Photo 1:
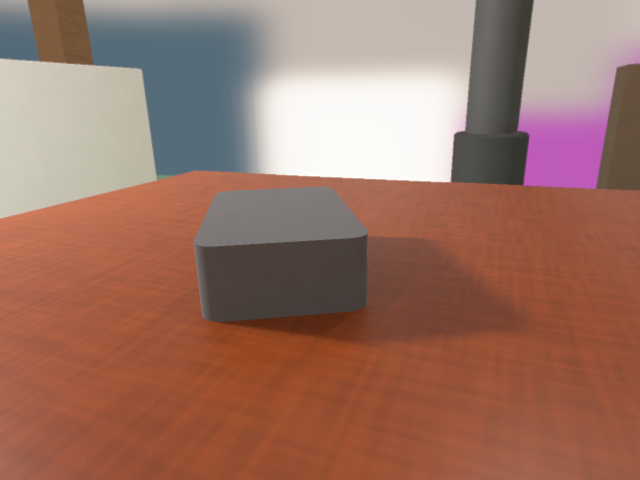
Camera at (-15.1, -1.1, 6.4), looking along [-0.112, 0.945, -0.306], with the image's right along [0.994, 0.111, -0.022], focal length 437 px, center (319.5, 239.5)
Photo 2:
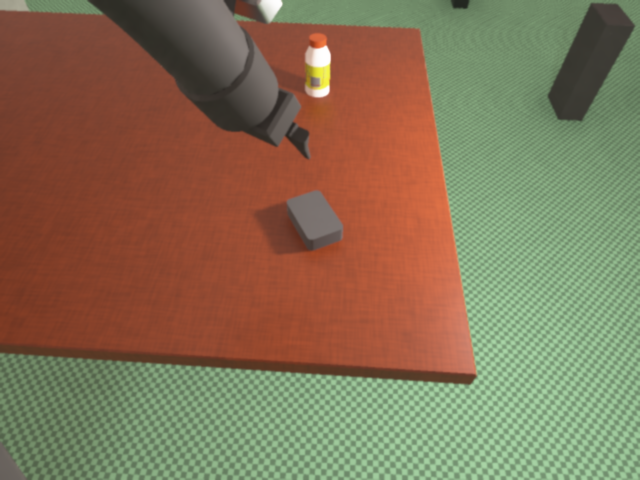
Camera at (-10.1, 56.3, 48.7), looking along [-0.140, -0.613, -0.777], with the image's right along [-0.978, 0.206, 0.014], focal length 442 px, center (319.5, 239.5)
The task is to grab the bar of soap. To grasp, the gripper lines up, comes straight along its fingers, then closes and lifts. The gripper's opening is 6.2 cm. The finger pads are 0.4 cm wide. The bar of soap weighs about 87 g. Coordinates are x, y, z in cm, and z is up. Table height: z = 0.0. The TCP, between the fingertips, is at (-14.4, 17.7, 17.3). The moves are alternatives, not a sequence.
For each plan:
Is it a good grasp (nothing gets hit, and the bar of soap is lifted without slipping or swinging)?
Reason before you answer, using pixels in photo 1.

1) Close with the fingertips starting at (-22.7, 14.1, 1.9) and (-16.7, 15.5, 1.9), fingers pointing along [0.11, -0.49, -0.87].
Open fingertips: (167, 227) and (329, 219)
Their height above the table: 1.9 cm
Way in: a finger hits the bar of soap at (330, 205).
Answer: No.

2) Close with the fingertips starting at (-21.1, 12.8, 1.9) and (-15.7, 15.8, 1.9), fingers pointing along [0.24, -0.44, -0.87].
Open fingertips: (194, 240) and (353, 218)
Their height above the table: 1.9 cm
Way in: clear.
The fingers overlap it by 0.8 cm from their tips.
Width at the pads: 5.6 cm
Once gripped, the pads press on it about 15° from head-on.
Weight: about 87 g
Center of mass: (279, 239)
The pads can hold that.
Answer: Yes.
